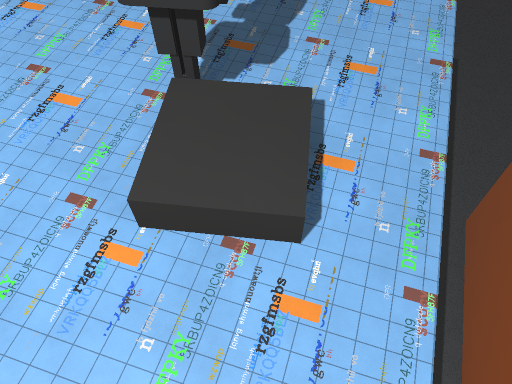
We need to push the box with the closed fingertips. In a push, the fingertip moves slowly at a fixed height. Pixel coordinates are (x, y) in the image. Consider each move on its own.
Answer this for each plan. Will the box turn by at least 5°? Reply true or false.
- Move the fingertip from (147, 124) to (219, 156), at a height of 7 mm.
false
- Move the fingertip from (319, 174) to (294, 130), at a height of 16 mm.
true
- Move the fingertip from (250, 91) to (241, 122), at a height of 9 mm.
false
